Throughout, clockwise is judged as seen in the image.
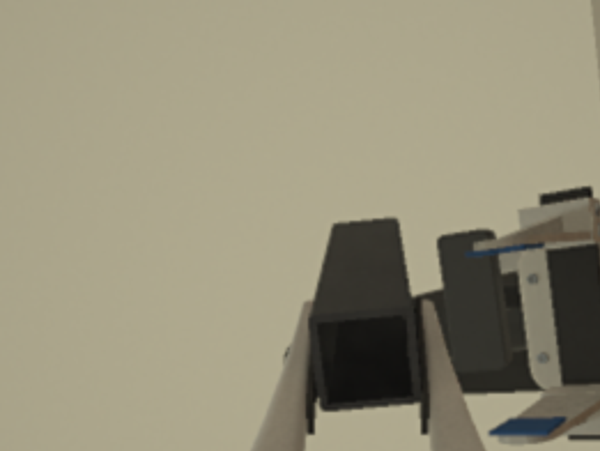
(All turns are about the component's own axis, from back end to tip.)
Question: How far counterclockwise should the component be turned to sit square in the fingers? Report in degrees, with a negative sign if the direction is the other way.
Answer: -6
